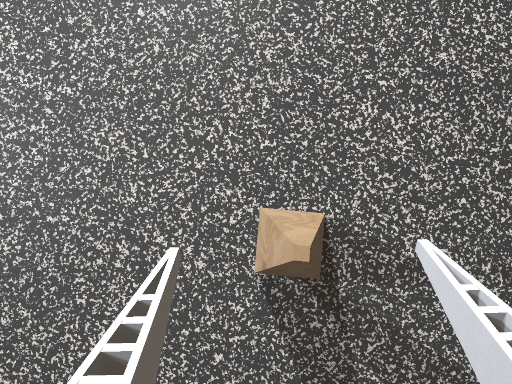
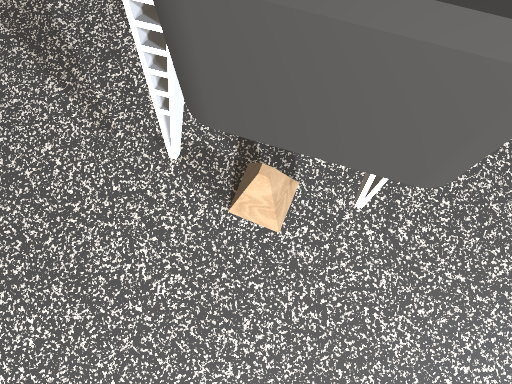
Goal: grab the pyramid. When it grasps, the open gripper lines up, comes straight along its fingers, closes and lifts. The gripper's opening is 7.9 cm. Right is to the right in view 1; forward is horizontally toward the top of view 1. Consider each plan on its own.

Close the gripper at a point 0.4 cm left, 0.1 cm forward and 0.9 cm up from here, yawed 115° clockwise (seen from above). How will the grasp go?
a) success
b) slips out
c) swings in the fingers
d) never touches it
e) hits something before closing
b

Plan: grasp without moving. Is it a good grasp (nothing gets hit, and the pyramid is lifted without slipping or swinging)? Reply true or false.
true

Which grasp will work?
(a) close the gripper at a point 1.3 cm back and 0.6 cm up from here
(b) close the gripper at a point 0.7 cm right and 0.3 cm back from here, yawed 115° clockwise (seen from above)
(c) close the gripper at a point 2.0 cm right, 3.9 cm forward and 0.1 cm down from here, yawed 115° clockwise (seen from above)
(b)

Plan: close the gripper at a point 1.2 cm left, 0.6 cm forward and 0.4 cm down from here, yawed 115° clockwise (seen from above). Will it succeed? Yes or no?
No

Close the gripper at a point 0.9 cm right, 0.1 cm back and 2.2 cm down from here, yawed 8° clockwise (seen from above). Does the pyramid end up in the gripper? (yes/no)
yes

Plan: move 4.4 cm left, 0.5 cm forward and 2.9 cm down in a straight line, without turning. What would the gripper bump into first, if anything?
The pyramid

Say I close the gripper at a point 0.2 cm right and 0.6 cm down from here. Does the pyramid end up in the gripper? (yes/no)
yes

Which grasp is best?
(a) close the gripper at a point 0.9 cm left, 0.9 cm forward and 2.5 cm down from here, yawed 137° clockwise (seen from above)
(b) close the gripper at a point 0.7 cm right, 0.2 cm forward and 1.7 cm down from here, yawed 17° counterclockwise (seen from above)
(b)

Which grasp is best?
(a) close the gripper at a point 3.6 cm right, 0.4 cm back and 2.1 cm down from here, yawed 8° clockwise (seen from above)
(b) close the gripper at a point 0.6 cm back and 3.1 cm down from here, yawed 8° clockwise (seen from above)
(b)
